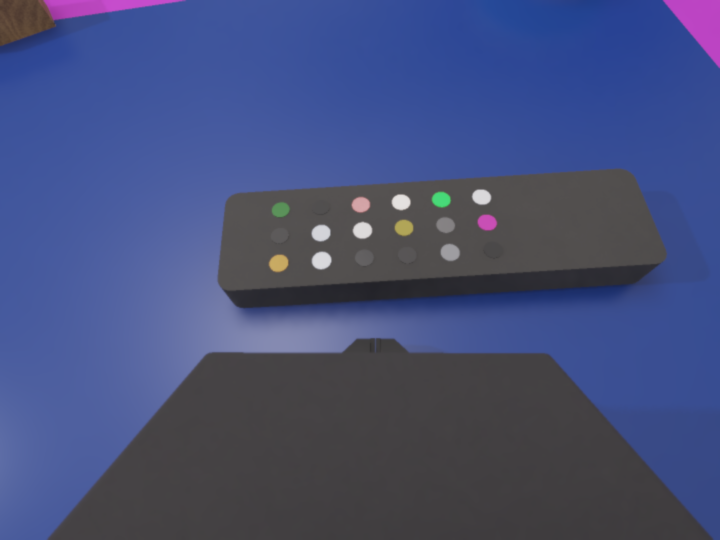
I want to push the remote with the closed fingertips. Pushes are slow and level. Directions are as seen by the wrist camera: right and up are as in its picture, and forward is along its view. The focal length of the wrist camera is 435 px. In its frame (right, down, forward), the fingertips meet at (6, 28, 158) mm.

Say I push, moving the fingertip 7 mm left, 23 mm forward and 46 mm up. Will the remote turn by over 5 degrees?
Yes

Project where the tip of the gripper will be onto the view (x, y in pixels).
(357, 226)

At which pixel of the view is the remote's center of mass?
(432, 237)

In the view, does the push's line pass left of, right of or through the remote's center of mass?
Left of it

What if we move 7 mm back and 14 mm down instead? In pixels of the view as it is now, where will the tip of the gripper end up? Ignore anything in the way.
(376, 390)

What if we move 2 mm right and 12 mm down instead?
(381, 379)

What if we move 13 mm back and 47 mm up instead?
(376, 212)

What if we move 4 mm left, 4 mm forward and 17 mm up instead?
(364, 298)
